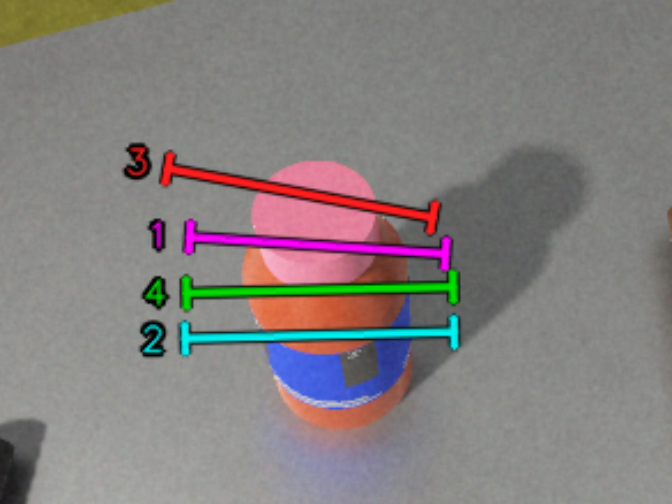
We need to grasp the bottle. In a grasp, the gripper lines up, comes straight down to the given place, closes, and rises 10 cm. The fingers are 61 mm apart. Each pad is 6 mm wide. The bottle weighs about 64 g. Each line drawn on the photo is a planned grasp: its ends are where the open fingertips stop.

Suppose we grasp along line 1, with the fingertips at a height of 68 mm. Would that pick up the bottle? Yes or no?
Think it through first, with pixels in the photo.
Open fingertips: (189, 236) and (445, 253)
Way in: clear.
The fingers overlap it by 14 mm from their tips.
Width at the pads: 27 mm
Once gripped, the pads press on it head-on.
Weight: about 64 g
Center of mass: (332, 306), 1 mm horizontally from the middle of where it's gripped
The pads can hold that.
Answer: Yes
